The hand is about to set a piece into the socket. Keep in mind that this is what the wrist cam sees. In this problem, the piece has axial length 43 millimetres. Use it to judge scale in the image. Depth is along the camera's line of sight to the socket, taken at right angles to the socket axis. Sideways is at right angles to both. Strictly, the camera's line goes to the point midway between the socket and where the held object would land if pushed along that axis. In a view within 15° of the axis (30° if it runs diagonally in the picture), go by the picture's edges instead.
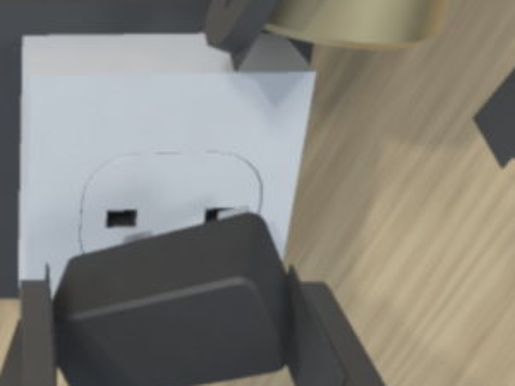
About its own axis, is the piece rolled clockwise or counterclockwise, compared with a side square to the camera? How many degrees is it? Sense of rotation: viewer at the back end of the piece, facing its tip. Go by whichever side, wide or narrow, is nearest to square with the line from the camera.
32 degrees counterclockwise
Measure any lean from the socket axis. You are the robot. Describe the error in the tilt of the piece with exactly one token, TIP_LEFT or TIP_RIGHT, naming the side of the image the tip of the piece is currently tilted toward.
TIP_RIGHT
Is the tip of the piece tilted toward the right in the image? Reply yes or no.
yes
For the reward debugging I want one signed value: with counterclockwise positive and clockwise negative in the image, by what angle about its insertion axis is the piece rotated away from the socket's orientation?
27°
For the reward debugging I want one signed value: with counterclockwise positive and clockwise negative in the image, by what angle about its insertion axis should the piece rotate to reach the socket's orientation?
-27°
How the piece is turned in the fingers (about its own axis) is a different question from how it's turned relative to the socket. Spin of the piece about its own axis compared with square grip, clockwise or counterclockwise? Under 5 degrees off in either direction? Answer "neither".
counterclockwise
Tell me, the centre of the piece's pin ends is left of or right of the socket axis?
right
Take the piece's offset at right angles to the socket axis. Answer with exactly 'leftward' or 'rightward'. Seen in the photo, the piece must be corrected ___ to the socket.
leftward
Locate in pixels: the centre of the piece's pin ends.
x=187, y=227
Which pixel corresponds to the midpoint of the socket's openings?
x=170, y=217
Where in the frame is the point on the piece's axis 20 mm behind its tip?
x=175, y=279
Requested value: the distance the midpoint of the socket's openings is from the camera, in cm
22.3 cm
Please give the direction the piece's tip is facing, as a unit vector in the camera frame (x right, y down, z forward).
[0.28, -0.50, 0.82]
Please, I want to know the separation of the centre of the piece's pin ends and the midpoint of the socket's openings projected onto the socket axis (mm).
5.6
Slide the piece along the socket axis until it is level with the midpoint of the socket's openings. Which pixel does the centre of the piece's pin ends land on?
x=182, y=214
